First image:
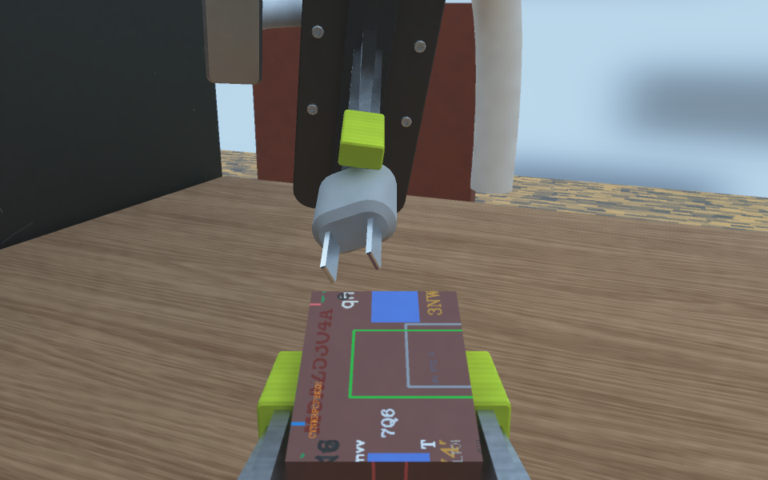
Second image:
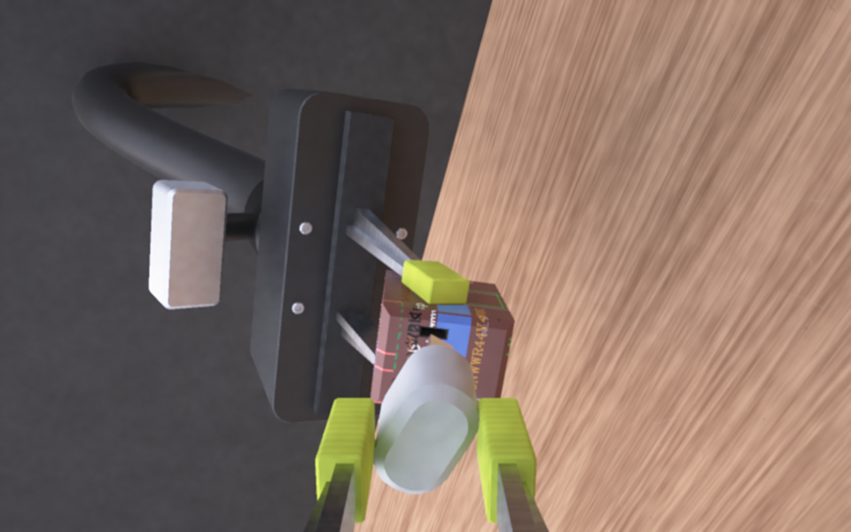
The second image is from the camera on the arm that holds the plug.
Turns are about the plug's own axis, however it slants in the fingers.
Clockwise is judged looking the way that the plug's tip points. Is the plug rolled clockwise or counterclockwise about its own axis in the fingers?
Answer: clockwise
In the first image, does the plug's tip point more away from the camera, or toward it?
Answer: toward
